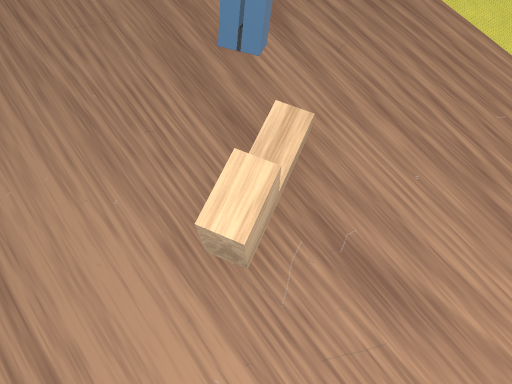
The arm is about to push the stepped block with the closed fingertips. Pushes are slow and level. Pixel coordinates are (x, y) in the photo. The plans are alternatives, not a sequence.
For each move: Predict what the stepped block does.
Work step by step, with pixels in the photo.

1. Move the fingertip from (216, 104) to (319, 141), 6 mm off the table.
Center of mass: (252, 191)
Looking along the push, its line passes 60 mm left of the center of mass.
Pushing on the left turns it clockwise.
Answer: It slides, and turns clockwise by about 35° (seen from above).

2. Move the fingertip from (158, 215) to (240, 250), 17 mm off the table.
Center of mass: (252, 191)
Looking along the push, its line passes 37 mm right of the center of mass.
Pushing on the right turns it counterclockwise.
Answer: It slides, and turns counterclockwise by about 30° (seen from above).

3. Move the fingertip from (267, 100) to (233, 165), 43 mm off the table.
Center of mass: (252, 191)
Looking along the push, its line passes 13 mm right of the center of mass.
Pushing on the right turns it counterclockwise.
Answer: It slides, and turns counterclockwise by about 5° (seen from above).
